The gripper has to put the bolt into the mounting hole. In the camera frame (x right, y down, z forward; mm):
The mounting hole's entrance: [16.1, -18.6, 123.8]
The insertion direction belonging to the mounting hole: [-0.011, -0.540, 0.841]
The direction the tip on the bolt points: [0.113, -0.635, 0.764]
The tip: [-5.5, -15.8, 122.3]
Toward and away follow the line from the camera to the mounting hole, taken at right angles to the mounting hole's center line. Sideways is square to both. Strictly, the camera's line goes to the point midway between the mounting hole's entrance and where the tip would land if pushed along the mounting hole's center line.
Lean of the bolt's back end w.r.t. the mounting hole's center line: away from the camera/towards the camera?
Away
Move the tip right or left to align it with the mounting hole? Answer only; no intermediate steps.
Right
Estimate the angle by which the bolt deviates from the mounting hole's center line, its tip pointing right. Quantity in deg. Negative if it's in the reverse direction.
8
